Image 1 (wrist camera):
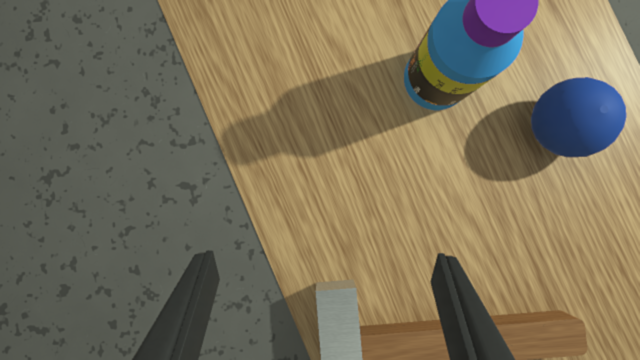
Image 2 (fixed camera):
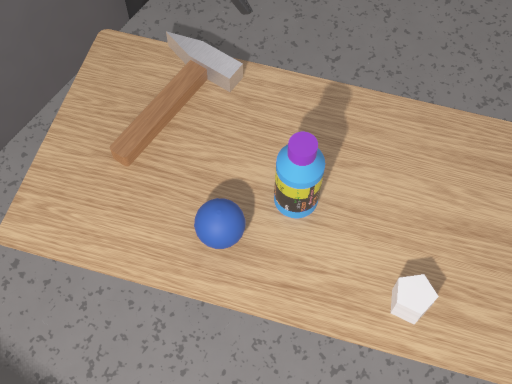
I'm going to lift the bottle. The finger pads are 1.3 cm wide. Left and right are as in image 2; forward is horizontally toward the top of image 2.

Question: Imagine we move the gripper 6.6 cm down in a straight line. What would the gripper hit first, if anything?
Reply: Nothing
